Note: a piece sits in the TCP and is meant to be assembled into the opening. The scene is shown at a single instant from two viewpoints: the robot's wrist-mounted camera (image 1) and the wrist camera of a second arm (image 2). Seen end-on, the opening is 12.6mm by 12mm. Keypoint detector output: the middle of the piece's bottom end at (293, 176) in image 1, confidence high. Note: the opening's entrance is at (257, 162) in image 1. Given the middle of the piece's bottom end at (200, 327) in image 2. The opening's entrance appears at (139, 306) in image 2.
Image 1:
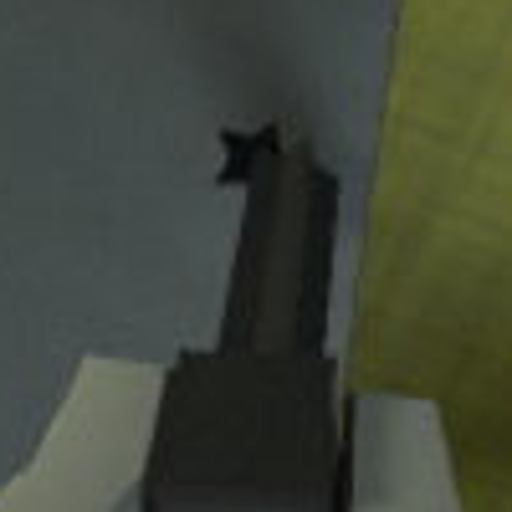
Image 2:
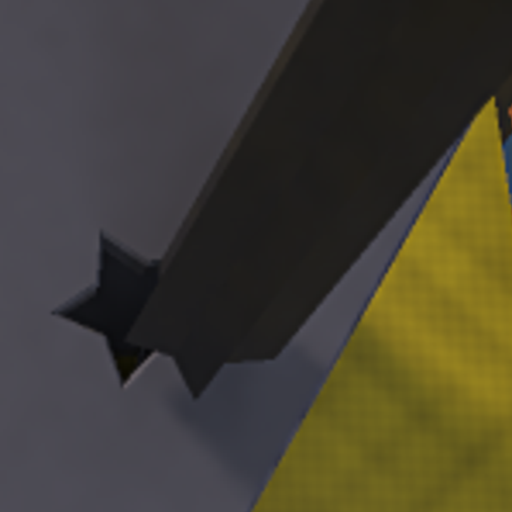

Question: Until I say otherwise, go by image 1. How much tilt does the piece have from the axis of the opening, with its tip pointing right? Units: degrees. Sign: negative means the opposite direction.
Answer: 0
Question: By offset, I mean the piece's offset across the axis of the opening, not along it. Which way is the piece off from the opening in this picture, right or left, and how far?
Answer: Right, 5 mm
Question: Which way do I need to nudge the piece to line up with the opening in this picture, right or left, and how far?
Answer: Left, 5 mm
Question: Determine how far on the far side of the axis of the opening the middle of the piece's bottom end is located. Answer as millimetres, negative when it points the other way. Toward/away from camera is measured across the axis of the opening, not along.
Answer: 0
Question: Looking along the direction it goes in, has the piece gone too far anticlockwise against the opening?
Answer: Yes
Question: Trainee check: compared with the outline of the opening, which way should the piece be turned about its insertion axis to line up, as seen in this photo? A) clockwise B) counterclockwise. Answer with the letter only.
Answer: A
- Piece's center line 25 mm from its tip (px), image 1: (280, 266)
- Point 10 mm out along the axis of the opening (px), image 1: (251, 195)
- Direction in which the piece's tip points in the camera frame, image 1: [0.08, -0.40, 0.91]
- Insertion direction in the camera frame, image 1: [0.08, -0.40, 0.91]
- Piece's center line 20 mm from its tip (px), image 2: (279, 213)
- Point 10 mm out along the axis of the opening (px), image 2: (171, 253)
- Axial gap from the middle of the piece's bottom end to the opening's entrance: 2 mm
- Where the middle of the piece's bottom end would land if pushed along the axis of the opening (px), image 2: (192, 339)
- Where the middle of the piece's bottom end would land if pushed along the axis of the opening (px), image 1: (294, 169)
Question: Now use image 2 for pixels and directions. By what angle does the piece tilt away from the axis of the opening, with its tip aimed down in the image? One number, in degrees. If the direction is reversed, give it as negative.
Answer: 0
